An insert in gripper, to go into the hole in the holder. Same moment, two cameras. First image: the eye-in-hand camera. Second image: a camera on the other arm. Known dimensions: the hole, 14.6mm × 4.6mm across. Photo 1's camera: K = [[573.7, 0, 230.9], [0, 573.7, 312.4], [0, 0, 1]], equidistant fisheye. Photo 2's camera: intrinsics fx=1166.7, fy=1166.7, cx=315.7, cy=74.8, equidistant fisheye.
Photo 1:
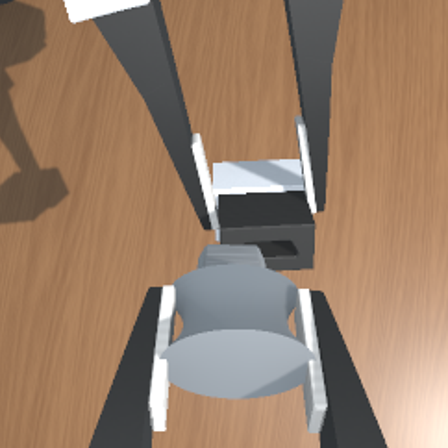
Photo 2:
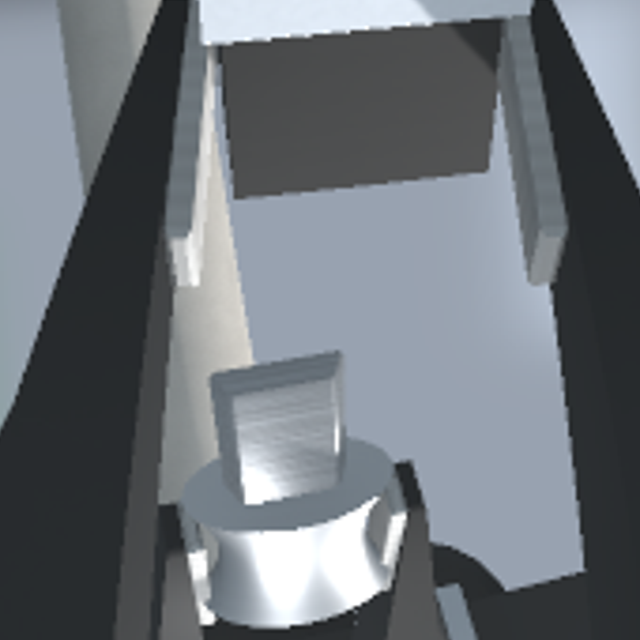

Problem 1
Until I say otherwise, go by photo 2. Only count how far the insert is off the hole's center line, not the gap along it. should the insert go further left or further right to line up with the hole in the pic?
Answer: further right

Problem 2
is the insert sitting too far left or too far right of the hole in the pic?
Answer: too far left

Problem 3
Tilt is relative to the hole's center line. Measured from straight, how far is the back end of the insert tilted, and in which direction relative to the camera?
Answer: 6°, toward the camera

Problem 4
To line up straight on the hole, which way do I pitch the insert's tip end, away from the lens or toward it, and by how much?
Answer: Toward the lens, 6°

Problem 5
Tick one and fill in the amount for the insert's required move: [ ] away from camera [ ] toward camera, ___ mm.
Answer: Away from camera, 12.7 mm

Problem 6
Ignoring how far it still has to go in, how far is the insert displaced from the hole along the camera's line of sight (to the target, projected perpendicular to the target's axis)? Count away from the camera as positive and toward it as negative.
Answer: -12.7 mm

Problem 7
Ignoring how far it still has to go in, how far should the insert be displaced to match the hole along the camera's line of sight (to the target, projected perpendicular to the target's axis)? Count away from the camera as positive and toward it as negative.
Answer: +12.7 mm
